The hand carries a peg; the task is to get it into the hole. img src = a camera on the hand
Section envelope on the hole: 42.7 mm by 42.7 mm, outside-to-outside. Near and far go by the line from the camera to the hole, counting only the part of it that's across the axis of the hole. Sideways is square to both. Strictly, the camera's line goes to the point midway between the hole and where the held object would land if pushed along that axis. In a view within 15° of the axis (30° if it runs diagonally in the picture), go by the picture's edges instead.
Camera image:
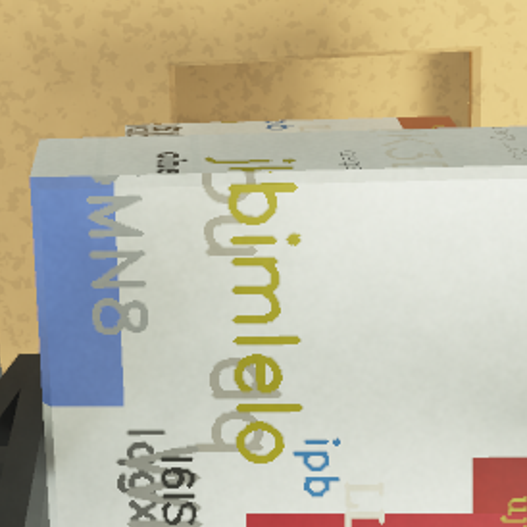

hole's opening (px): (326, 199)
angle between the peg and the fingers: 0.0°
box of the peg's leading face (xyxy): [135, 122, 440, 406]
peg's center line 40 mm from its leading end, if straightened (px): (350, 435)
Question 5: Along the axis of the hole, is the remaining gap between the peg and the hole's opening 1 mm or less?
no
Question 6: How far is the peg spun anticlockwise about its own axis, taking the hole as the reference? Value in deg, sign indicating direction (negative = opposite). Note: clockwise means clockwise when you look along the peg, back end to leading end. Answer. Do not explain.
0.0
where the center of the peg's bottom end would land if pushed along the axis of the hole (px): (266, 206)
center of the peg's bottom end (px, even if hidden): (288, 268)
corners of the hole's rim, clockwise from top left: (175, 68), (474, 52), (470, 324), (185, 337)
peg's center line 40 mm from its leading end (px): (321, 411)
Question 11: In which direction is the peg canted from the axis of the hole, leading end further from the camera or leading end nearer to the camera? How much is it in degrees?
further, 5.4°
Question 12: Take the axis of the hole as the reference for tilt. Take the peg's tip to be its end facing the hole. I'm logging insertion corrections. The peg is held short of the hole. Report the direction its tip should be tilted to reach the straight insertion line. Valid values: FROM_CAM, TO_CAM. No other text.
TO_CAM
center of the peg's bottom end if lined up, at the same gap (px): (355, 260)
